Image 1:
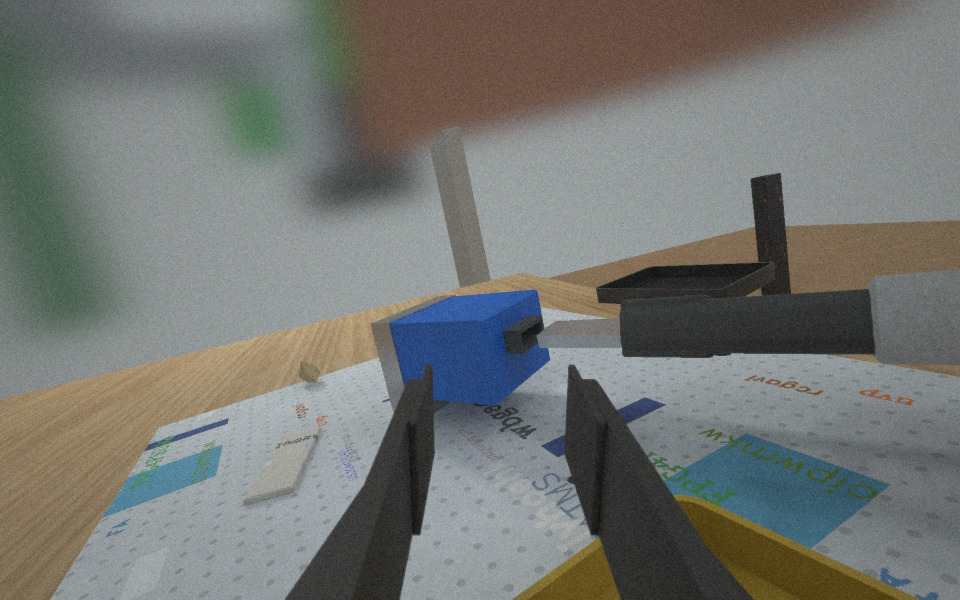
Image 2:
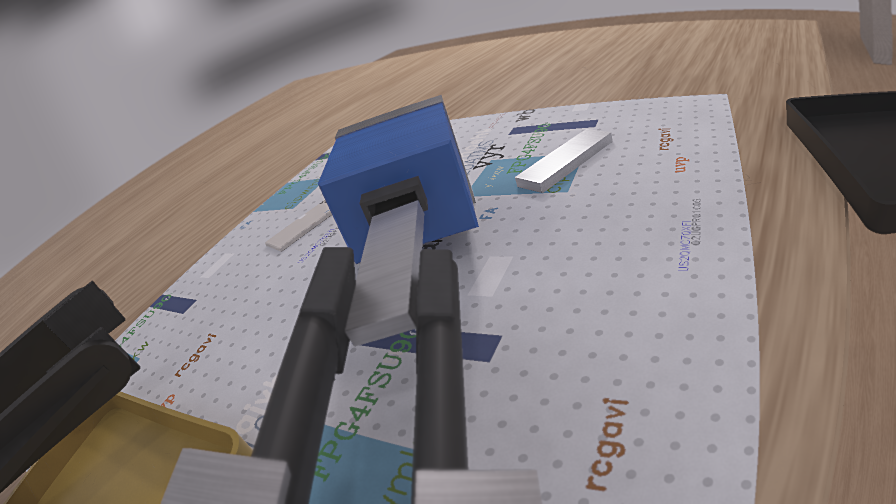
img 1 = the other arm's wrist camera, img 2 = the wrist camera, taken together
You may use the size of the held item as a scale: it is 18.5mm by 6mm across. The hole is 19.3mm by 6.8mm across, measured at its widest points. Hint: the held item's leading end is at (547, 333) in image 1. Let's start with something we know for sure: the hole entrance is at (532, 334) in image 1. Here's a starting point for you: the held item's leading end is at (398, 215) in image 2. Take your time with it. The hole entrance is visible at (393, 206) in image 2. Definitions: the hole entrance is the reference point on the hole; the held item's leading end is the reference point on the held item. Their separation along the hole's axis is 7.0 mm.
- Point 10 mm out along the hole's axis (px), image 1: (551, 333)
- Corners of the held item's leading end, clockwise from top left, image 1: (536, 335), (555, 320), (557, 332), (539, 347)
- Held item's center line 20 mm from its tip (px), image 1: (586, 333)
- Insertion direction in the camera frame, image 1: [-0.80, 0.06, 0.59]
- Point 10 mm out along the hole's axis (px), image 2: (393, 218)
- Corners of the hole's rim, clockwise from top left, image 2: (367, 206), (414, 191), (420, 206), (373, 221)
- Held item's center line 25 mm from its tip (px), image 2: (392, 249)
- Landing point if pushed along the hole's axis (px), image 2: (398, 206)
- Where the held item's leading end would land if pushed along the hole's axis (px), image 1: (534, 334)

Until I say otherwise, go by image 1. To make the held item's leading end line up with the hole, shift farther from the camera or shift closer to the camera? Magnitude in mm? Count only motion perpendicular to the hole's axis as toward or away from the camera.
1.8 mm closer

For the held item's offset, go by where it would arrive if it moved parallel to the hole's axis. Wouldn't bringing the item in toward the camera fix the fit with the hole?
Yes

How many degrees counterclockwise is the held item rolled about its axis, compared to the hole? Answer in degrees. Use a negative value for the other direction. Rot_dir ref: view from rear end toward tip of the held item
3.8

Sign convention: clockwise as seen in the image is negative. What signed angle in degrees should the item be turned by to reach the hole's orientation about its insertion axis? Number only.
-3.8

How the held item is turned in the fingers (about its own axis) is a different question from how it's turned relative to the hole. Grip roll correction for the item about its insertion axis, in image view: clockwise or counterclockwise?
clockwise

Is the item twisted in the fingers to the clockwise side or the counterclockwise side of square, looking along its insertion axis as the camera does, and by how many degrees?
the counterclockwise side, 23.1 degrees

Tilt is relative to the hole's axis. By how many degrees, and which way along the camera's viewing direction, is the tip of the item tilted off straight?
3.2° away from the camera

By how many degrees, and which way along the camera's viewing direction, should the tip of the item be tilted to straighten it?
3.2° toward the camera
